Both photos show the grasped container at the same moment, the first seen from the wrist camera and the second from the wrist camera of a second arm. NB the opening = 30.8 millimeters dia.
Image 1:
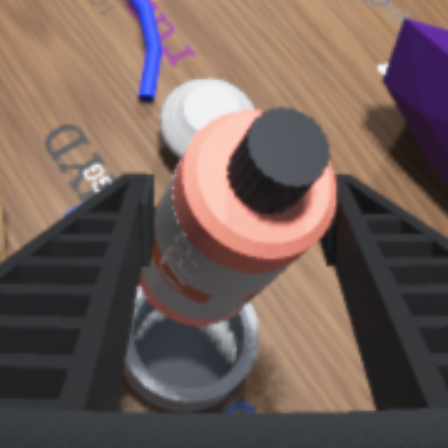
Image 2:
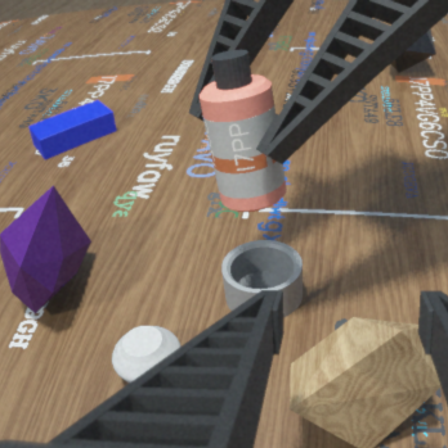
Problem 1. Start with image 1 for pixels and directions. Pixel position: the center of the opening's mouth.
[189, 332]

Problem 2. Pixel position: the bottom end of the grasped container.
[194, 267]

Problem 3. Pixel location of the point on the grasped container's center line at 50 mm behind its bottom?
[264, 177]

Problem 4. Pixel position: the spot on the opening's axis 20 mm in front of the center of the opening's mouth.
[197, 313]

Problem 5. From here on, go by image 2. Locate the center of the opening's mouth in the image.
[261, 264]

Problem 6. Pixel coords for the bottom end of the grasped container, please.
[254, 197]

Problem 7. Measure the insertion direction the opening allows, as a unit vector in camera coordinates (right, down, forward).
[-0.04, 0.71, 0.71]

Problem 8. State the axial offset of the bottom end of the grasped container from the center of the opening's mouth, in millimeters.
42.4 mm

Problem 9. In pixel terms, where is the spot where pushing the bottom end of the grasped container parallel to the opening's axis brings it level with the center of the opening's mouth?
[259, 272]

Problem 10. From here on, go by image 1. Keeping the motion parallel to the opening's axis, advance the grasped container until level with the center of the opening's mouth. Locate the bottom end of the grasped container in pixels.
[178, 315]

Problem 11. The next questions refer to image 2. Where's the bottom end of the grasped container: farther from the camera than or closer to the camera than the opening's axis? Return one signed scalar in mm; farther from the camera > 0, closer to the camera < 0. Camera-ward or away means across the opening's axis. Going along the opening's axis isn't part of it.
-5.4

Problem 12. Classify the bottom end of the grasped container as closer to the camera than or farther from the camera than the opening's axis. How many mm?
closer, 5.4 mm

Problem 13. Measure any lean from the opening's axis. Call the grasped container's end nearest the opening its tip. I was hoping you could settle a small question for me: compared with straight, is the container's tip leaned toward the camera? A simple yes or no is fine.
Yes

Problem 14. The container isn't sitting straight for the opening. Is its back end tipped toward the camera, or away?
Away

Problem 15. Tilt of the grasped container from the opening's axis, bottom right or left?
right

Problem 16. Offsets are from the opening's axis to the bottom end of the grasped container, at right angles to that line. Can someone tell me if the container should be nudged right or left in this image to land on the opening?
It should be nudged right.
